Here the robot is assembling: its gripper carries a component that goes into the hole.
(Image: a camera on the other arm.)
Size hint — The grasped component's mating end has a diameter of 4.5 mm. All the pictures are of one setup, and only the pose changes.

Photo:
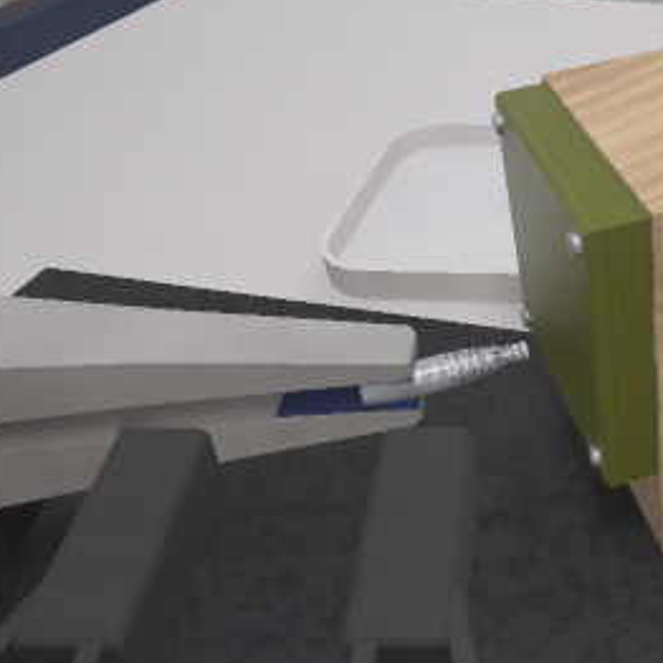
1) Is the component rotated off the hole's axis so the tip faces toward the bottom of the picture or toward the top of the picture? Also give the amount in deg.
0°

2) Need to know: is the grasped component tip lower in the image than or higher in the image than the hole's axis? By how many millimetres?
0.0 mm

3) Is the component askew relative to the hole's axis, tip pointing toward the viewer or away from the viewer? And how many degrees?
0°

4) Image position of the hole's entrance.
[562, 340]

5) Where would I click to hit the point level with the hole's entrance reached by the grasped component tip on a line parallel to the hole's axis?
[562, 340]

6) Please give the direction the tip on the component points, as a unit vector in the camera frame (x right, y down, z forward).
[0.95, -0.26, 0.17]

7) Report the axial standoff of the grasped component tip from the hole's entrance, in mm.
8.9

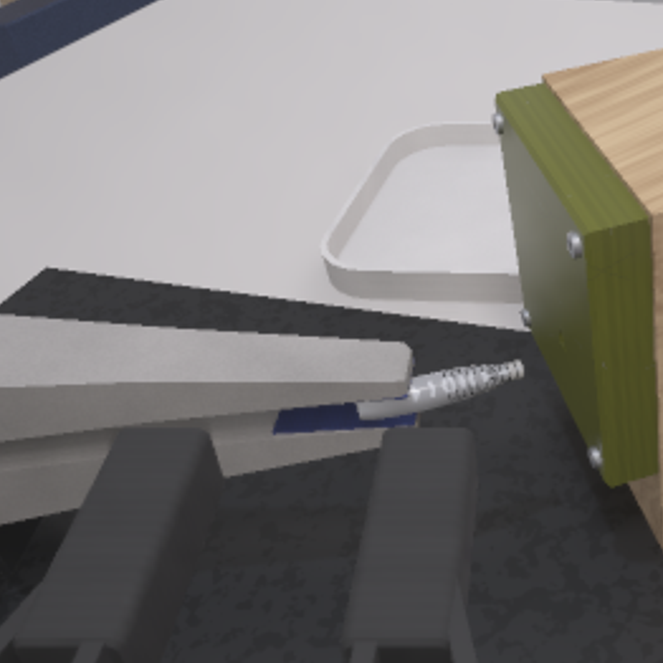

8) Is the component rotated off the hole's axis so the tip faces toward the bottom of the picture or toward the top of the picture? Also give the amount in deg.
1° down

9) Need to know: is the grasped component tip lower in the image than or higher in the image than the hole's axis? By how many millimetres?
4.2 mm lower

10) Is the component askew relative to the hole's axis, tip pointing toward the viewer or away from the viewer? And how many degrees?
3° away

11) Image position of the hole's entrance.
[562, 340]

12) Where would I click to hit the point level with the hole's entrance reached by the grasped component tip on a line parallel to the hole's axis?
[563, 357]

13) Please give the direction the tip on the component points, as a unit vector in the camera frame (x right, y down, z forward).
[0.94, -0.24, 0.23]

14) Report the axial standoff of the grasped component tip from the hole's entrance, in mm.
10.9

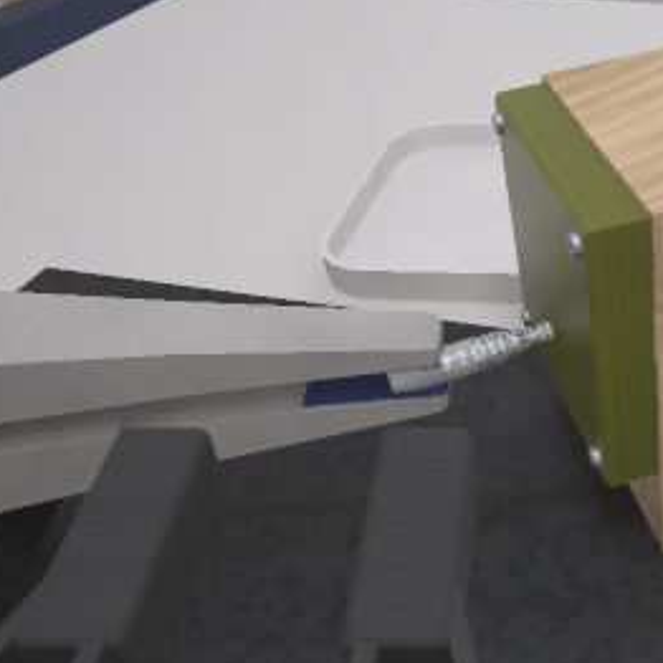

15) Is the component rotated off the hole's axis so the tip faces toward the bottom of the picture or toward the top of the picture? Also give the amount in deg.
3° up

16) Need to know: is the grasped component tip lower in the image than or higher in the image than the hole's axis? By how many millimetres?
3.1 mm higher

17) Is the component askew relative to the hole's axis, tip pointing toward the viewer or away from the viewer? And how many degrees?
3° away

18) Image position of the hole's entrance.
[562, 340]

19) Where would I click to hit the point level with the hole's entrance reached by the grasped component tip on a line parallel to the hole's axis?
[558, 328]

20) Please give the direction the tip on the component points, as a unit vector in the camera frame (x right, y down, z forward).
[0.93, -0.31, 0.21]

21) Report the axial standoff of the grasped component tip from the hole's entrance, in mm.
2.1

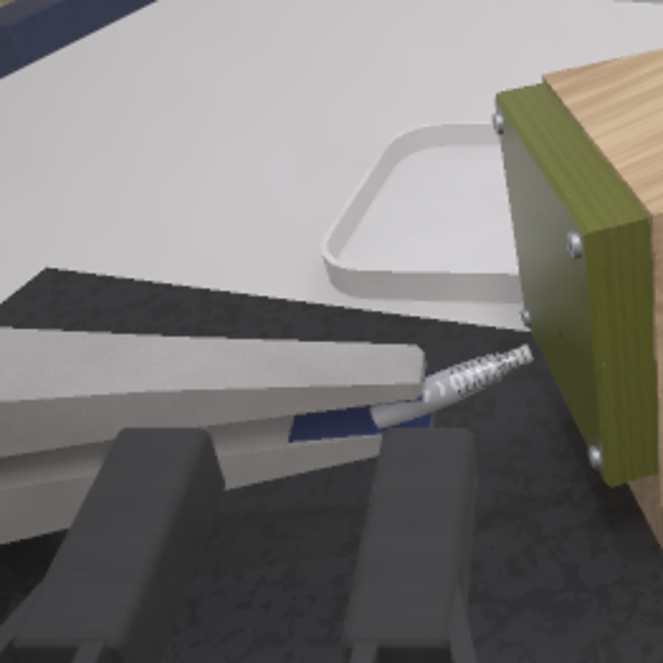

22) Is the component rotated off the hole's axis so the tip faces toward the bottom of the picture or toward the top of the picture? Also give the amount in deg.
8° up

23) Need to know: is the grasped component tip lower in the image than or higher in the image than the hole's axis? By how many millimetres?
0.9 mm lower

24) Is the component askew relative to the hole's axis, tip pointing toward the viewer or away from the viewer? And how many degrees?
7° toward

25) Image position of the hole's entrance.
[562, 340]

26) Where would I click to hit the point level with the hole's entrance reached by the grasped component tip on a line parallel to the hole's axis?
[562, 344]

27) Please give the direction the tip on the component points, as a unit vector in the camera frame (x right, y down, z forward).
[0.92, -0.39, 0.05]

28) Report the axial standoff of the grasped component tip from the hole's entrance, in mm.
8.2

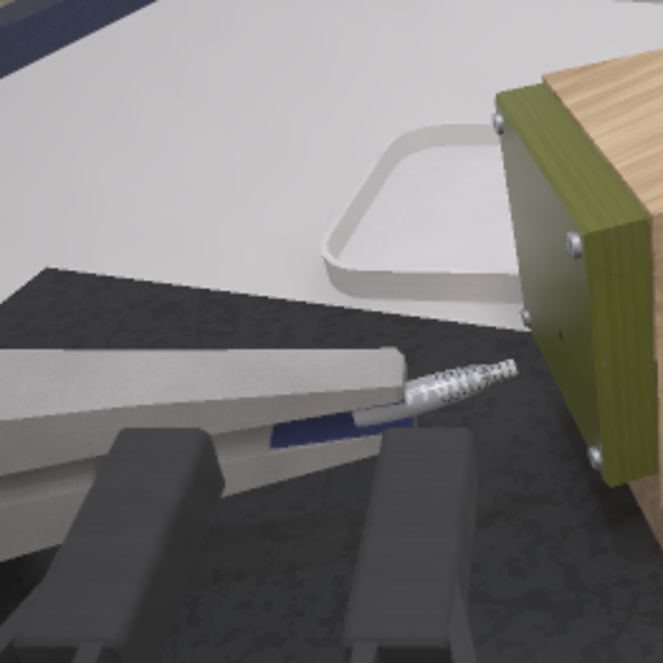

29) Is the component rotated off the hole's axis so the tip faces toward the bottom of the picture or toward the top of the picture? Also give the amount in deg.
2° up

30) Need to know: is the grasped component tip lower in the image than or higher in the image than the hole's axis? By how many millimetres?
3.3 mm lower

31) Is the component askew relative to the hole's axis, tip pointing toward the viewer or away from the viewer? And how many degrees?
2° toward

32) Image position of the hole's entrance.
[562, 340]

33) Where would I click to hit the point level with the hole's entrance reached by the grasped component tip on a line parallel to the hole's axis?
[562, 354]

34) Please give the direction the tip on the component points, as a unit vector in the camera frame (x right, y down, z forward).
[0.95, -0.29, 0.14]

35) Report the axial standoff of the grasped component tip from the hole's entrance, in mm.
12.3

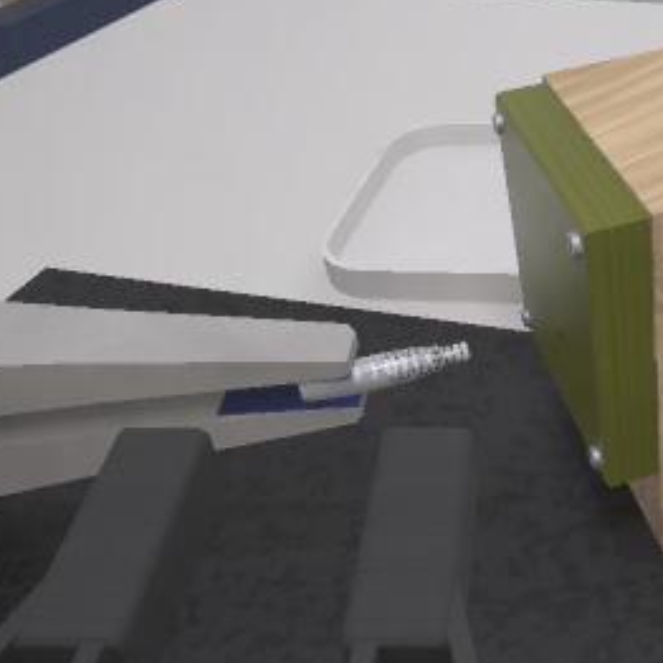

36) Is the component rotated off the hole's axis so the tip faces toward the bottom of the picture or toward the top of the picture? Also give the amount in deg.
1° down

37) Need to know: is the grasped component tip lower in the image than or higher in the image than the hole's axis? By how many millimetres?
3.4 mm higher

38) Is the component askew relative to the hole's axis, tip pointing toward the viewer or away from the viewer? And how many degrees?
1° toward

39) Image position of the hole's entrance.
[562, 340]

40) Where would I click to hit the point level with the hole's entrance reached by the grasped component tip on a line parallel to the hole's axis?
[555, 327]

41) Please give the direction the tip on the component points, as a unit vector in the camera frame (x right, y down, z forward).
[0.96, -0.23, 0.16]

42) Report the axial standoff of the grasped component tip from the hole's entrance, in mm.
22.4

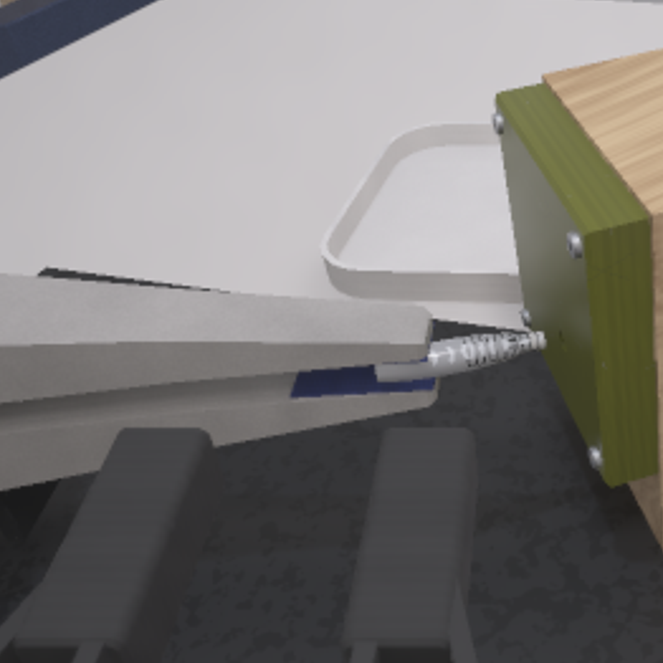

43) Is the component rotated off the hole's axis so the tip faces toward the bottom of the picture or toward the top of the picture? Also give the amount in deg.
4° down

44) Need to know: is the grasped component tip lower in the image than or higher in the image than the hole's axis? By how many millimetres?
1.4 mm higher

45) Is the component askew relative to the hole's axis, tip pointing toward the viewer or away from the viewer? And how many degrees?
1° away

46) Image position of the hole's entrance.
[562, 340]

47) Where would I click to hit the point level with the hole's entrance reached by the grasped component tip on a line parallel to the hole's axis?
[561, 334]

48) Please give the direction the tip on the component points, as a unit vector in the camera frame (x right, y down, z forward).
[0.96, -0.19, 0.19]

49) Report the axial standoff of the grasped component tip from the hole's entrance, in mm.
4.5
